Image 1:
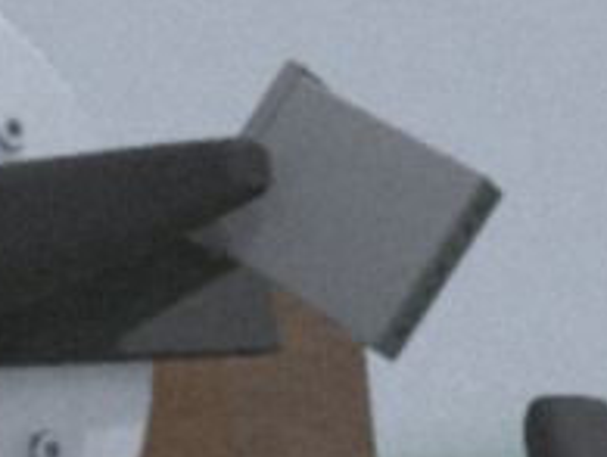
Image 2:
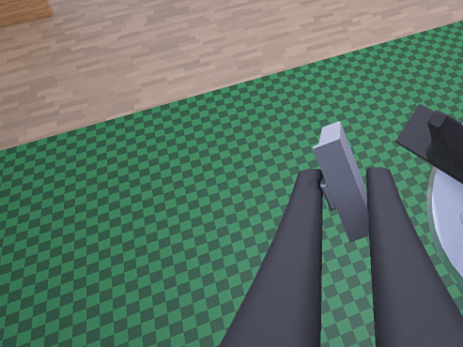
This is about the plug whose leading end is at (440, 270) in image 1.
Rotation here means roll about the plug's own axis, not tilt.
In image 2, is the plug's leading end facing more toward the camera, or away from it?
away

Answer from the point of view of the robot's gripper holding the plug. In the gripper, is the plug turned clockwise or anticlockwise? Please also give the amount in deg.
anticlockwise, 19 deg
